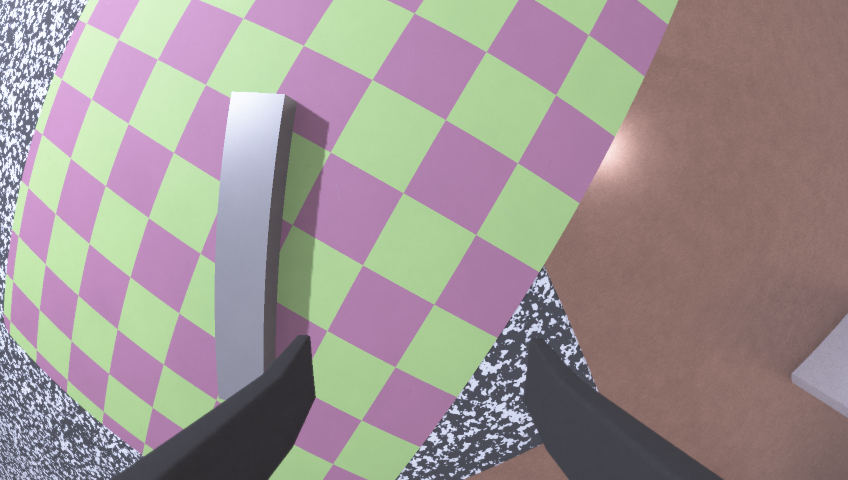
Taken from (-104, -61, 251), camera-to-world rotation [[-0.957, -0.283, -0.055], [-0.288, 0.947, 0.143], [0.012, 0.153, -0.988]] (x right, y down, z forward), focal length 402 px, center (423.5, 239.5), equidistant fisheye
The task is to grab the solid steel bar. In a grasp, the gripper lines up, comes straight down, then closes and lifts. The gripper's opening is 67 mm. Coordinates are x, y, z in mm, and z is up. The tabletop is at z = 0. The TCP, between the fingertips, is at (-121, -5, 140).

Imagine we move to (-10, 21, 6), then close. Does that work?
Yes
